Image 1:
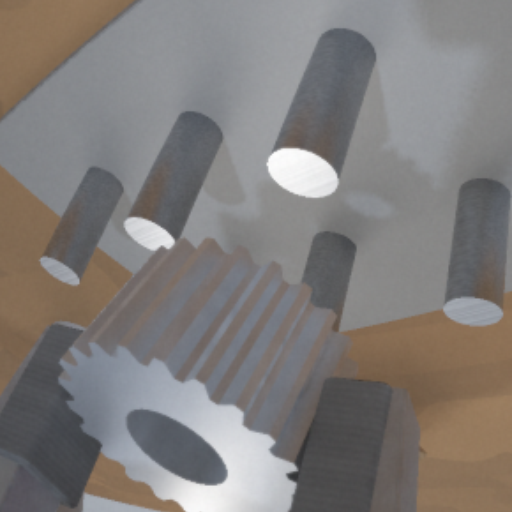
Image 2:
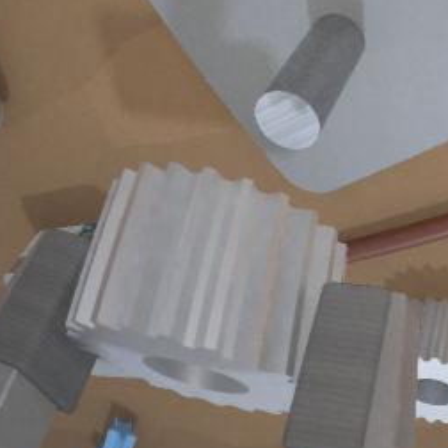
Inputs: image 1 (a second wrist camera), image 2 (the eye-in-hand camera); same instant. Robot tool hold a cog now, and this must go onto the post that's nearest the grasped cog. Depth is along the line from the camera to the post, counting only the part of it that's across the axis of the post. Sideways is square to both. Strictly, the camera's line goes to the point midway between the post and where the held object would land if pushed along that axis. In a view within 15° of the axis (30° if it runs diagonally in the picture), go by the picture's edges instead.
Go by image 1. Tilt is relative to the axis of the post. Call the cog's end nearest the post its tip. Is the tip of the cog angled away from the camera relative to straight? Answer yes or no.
yes
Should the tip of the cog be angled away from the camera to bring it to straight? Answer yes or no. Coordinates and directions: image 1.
no
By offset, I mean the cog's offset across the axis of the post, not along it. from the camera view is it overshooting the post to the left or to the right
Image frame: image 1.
to the left
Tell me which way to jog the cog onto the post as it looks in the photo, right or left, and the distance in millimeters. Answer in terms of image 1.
Right, 1.1 millimeters
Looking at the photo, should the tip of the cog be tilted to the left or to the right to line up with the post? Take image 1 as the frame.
To the left.
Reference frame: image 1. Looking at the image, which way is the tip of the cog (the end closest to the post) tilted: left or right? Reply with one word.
right
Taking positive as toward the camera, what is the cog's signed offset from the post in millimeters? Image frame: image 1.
-2.0 mm
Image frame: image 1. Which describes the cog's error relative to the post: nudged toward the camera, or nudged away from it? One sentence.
It's nudged away from the camera.
